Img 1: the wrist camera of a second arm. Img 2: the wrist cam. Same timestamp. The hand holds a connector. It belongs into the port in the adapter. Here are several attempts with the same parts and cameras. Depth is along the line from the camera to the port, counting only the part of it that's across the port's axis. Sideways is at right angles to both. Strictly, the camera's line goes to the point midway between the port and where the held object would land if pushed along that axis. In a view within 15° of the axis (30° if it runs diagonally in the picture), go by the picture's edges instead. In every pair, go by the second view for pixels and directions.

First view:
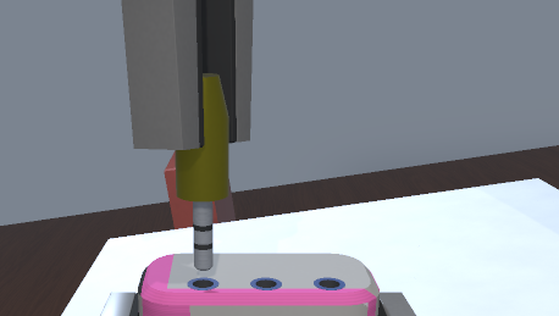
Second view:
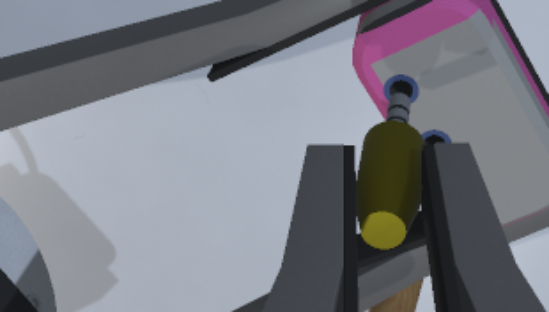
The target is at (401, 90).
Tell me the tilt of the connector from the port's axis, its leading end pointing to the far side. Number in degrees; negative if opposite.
0

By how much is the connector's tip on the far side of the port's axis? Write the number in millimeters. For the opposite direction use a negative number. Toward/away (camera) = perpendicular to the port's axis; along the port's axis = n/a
0.2
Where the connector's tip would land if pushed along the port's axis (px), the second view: (401, 91)
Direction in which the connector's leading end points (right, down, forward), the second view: [0.10, -0.48, 0.87]

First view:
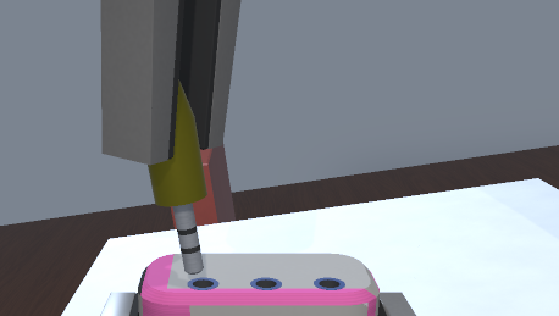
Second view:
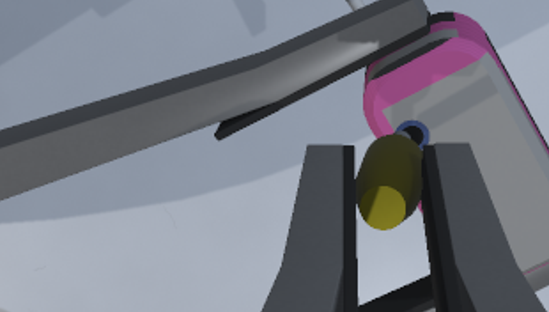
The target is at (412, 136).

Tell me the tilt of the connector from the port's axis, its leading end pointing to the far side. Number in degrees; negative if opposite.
8

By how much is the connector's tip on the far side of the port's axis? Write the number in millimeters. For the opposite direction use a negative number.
-0.6
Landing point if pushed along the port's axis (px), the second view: (400, 133)
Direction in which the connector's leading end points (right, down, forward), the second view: [0.11, -0.20, 0.97]

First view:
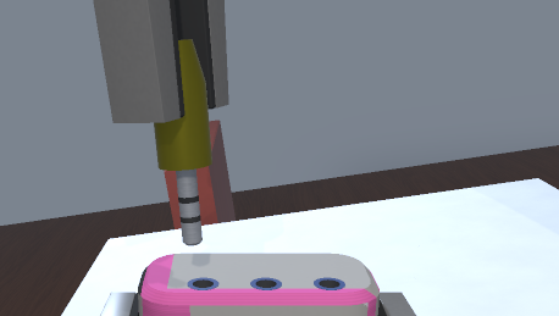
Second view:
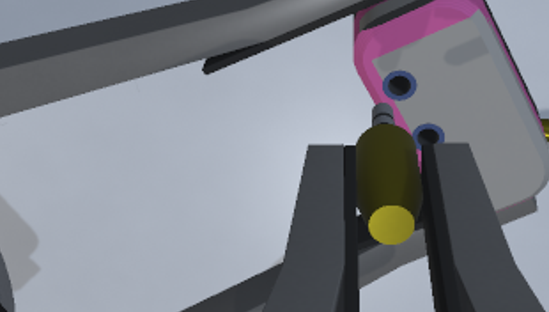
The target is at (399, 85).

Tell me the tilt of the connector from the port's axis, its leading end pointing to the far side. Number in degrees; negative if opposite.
5

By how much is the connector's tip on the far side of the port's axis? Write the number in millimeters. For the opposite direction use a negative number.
-0.5
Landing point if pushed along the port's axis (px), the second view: (381, 84)
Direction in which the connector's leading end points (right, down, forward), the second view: [-0.01, -0.41, 0.91]

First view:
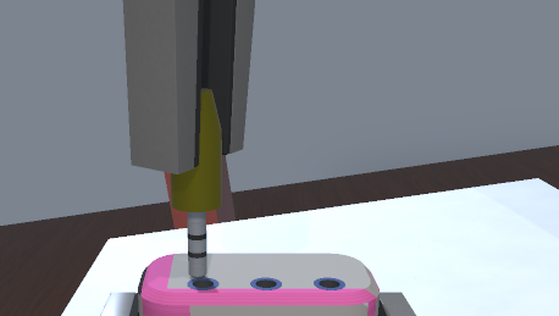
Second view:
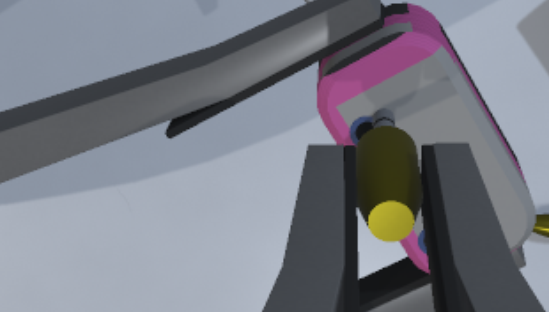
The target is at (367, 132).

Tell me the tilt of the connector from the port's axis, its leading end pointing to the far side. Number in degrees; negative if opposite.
0

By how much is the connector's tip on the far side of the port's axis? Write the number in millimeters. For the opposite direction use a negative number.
-2.6
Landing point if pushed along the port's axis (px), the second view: (383, 116)
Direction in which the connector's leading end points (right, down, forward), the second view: [0.00, -0.37, 0.93]

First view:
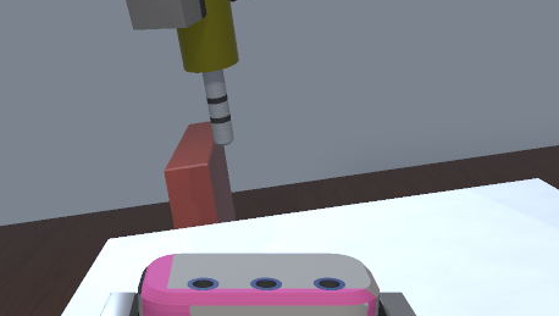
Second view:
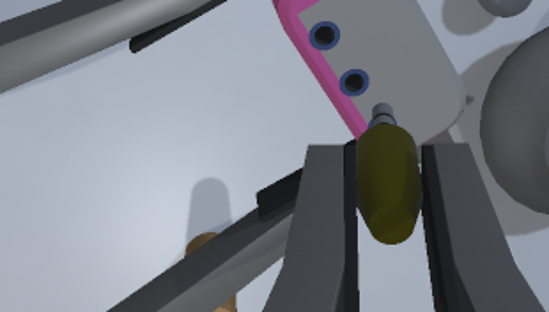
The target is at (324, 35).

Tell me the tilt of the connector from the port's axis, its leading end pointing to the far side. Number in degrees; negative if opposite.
8

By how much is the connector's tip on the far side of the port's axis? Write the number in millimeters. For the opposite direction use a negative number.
3.8
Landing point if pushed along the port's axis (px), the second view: (347, 44)
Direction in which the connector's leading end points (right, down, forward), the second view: [-0.01, -0.41, 0.91]

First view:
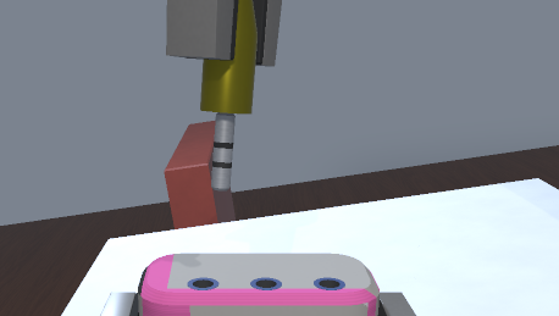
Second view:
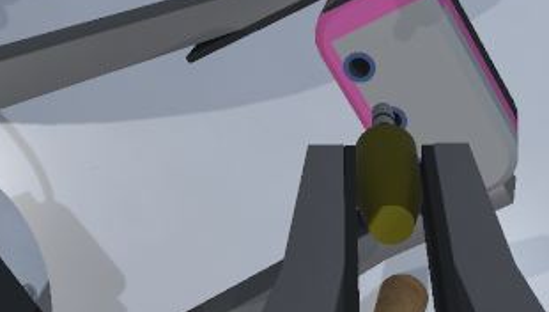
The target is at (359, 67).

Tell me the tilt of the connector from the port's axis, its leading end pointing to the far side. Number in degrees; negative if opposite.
3
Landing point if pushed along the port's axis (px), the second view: (393, 70)
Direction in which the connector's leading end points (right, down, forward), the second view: [-0.01, -0.41, 0.91]
